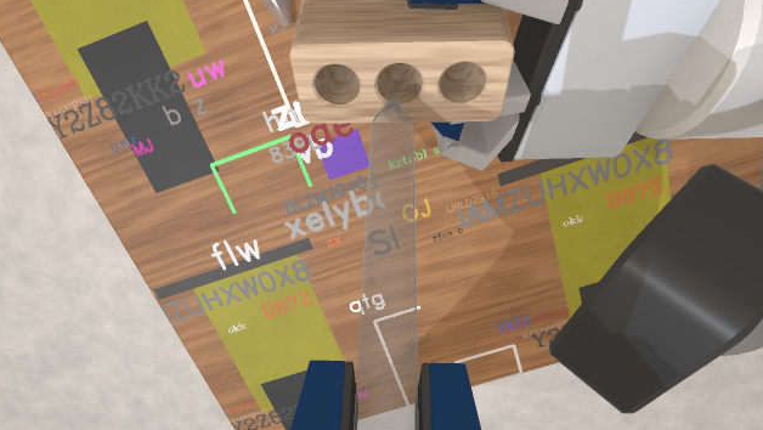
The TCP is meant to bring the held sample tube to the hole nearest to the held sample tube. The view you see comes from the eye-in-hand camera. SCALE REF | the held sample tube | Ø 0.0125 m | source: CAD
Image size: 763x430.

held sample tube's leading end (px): (392, 103)
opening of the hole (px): (399, 85)
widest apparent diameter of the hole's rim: 46 px
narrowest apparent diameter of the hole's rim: 40 px
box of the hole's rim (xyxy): [376, 64, 422, 105]
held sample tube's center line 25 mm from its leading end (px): (391, 160)
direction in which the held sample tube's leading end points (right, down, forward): [0.02, -0.83, 0.56]
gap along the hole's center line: 0.9 mm
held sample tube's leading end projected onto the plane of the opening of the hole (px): (392, 101)
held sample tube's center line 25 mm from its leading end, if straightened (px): (391, 160)
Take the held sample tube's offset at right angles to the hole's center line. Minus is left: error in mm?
-1.9 mm
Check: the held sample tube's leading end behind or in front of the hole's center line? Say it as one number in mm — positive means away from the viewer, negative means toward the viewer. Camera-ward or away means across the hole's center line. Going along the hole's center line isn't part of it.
5.5
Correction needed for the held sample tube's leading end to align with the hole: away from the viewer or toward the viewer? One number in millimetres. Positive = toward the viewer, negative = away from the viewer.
5.5
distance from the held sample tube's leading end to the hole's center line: 5.8 mm
